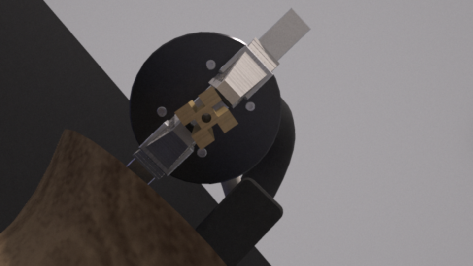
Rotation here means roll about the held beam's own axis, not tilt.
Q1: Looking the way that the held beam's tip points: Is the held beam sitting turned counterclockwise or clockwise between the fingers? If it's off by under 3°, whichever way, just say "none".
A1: counterclockwise

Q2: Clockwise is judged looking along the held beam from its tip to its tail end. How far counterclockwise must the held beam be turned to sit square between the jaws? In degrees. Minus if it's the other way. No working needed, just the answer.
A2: 9
